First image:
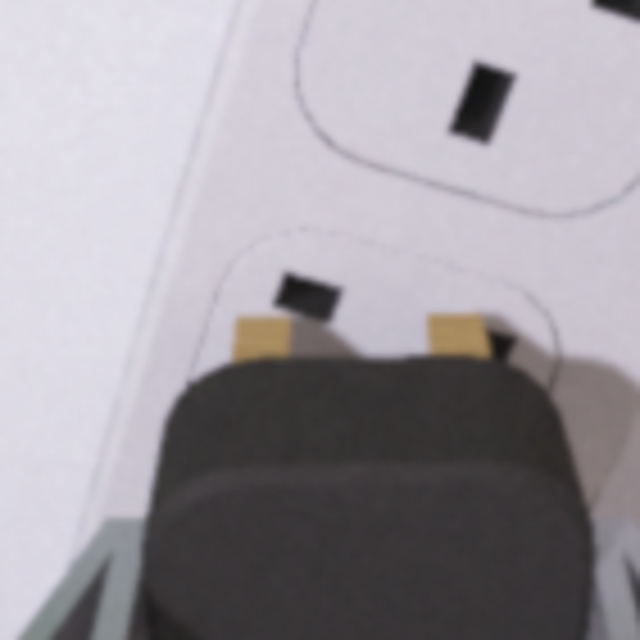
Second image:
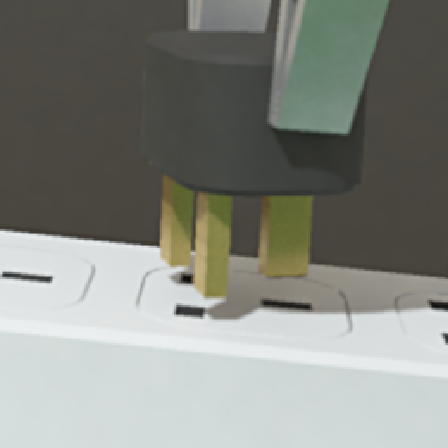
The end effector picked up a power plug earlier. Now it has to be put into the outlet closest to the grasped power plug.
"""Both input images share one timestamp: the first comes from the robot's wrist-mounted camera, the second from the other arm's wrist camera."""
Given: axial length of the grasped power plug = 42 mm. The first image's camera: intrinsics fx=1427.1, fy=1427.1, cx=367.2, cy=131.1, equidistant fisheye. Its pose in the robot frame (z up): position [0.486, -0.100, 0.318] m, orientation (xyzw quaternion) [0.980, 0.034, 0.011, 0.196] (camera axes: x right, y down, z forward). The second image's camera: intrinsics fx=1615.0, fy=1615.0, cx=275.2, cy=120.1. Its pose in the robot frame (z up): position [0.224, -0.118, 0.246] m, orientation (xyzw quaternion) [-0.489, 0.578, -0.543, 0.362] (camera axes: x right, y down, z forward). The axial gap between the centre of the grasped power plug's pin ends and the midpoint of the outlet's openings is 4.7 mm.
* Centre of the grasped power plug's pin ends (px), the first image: (358, 398)
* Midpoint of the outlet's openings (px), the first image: (370, 386)
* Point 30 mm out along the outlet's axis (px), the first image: (373, 539)
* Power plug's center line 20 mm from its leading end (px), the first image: (363, 490)
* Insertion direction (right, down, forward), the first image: [-0.01, -0.38, 0.92]
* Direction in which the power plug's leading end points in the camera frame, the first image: [-0.03, -0.33, 0.94]
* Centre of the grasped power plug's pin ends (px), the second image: (243, 277)
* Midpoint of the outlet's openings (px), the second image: (244, 300)
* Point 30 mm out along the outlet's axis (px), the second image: (263, 135)
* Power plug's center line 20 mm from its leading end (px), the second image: (248, 166)
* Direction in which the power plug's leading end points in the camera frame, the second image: [-0.05, 0.99, 0.15]
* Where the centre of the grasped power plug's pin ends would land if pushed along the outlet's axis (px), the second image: (240, 302)
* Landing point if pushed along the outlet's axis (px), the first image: (358, 377)

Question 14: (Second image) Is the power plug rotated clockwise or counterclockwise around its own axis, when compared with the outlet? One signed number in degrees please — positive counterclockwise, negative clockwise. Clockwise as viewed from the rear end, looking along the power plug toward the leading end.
18

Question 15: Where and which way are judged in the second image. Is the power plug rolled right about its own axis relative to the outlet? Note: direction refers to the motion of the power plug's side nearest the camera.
Yes

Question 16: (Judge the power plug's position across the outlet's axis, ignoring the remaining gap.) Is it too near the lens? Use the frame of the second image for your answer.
Yes

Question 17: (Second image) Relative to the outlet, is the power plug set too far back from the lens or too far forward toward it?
Too far forward toward the lens, 1.8 mm.

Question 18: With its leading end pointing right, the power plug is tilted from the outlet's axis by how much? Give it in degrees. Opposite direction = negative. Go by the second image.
4

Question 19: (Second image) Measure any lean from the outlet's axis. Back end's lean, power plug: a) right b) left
b
